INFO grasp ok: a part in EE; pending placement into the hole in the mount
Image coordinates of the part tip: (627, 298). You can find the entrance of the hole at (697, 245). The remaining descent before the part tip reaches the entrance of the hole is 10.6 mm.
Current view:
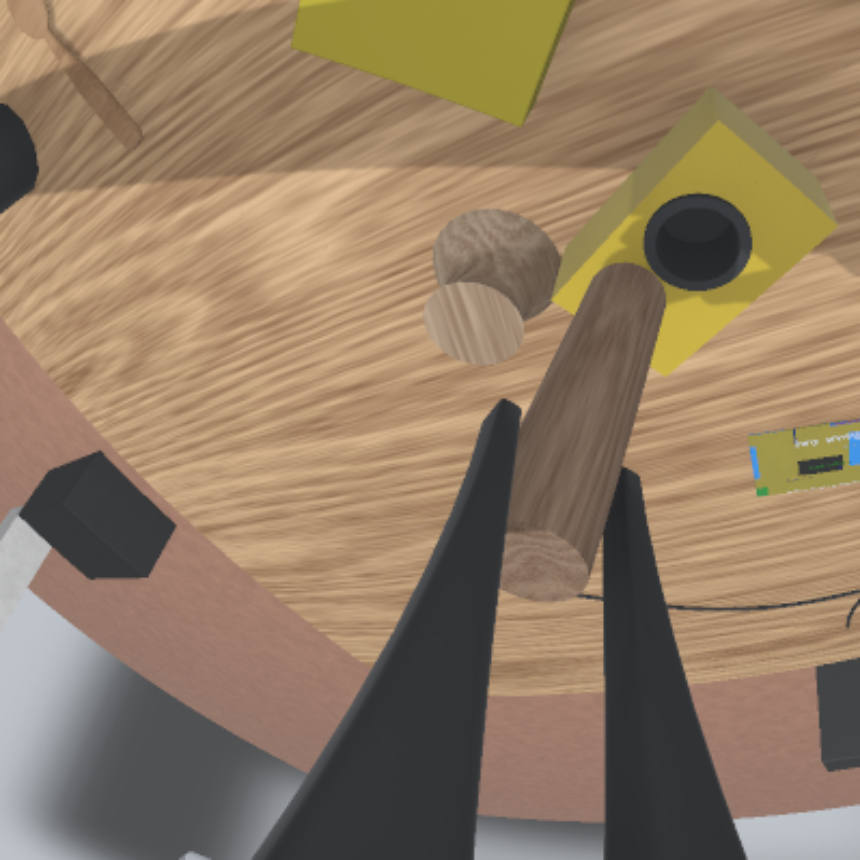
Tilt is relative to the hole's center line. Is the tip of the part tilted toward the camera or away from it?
away

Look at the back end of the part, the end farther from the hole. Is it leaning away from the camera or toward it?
Toward it

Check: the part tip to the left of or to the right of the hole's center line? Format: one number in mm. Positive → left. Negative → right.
+24.0

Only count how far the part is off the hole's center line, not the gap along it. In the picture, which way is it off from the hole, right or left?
left

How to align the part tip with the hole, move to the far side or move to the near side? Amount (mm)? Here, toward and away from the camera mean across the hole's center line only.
15.8 mm to the near side

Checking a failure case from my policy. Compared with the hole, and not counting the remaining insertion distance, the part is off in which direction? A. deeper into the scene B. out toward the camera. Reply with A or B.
A

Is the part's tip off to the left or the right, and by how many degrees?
The right, 7°

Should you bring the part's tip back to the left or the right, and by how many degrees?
The left, 7°

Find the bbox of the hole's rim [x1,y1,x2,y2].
[655, 207, 740, 281]

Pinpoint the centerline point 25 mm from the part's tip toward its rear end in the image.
(612, 335)

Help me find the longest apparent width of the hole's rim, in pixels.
85

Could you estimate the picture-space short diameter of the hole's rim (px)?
73

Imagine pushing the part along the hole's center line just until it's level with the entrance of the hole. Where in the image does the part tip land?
(628, 281)

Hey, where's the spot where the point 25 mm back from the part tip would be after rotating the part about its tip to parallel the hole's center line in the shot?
(621, 342)

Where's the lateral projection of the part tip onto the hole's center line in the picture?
(698, 261)
